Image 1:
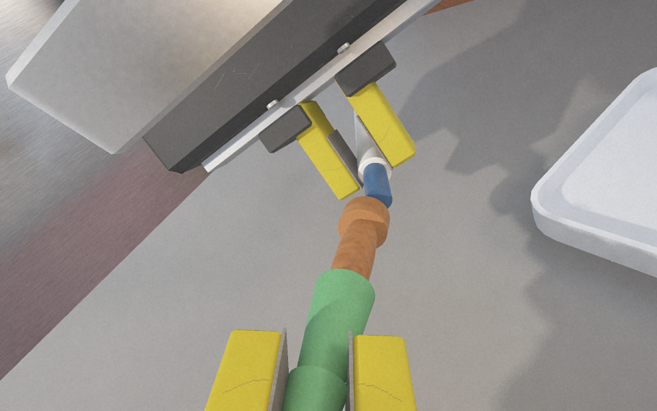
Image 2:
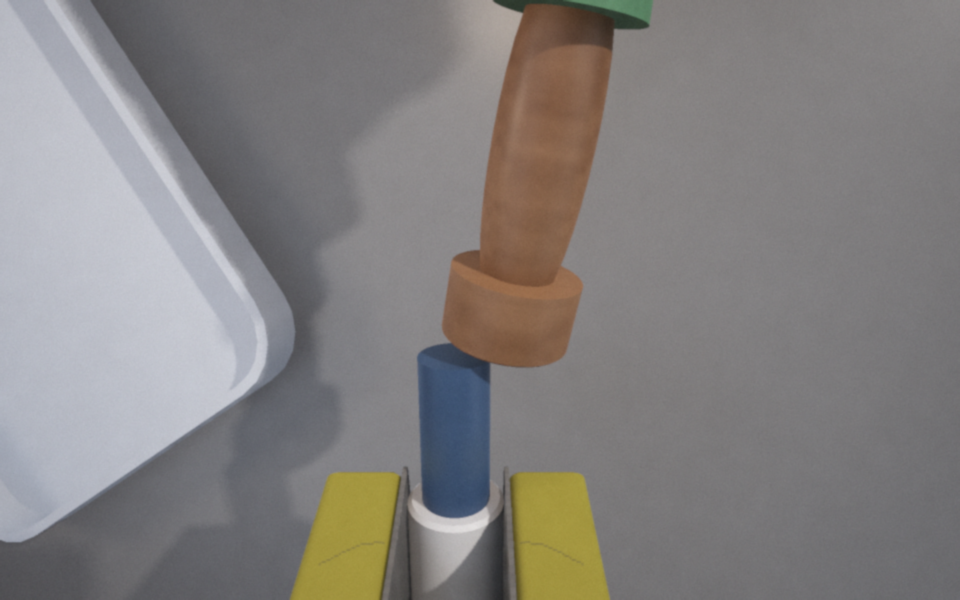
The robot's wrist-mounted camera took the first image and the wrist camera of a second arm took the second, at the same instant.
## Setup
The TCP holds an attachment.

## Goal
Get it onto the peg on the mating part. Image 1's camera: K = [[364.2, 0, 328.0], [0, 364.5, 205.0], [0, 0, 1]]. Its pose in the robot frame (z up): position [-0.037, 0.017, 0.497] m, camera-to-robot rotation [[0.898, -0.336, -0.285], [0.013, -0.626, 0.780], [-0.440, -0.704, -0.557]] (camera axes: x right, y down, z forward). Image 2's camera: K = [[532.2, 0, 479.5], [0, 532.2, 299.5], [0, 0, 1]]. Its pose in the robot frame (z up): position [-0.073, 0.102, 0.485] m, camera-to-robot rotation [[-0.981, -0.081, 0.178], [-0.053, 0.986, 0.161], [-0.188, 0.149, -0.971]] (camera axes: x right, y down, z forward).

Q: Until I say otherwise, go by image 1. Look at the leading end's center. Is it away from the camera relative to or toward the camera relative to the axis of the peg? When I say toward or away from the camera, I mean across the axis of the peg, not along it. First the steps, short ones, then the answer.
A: Image 1: leading end at (366, 216), peg at (378, 200)
Image 2: leading end at (504, 335), peg at (454, 355)
Let g be the gap along the axis, d the offset away from image 1's camera, and s the offset to the right in image 1
s ≈ -5.1 mm
In image 1 it looks 5.0 mm out along the axis: 0.52 g + 0.85 d + 0.03 s = 5.0
In image 2 it looks 2.6 mm out along the axis: 0.93 g + 0.32 d + 0.19 s = 2.6
Solving: g = 2.2 mm, d = 4.7 mm
Final answer: Away

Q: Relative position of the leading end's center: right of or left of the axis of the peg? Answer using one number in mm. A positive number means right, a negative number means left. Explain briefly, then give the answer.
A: Leading end at (366, 216), peg at (378, 200)
Gap along the axis ≈ 2.2 mm
Pushed straight on, it lands at (366, 212)
Its miss has a component of 14.2 px left
Scale that way ≈ 2.77 px/mm
Offset = 14.2 / 2.77 = 5.1 mm
Final answer: -5.1

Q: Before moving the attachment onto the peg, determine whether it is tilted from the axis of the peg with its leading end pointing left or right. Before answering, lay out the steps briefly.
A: Leading end at (366, 216)
50 mm back along its center line: (335, 323)
If it were straight, that would be at (376, 327)
The difference has a component of 40.0 px left
At about 4.02 px/mm, that's 40.0 / 4.02 = 10.0 mm
Its rear end leans asin(10.0 / 50) = 12° that way, so its leading end points right
Final answer: Right
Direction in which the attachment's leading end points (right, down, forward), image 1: [0.24, -0.51, 0.82]
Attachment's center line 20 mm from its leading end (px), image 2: (534, 189)
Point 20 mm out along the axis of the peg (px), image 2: (451, 203)
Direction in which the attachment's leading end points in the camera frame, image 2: [-0.16, 0.91, 0.38]
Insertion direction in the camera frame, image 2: [0.00, 0.96, 0.27]
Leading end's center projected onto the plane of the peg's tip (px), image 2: (504, 350)

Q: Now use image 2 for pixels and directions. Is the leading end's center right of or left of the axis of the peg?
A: Right

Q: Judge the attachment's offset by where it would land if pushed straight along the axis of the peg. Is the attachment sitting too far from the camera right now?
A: Yes

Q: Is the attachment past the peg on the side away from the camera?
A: Yes
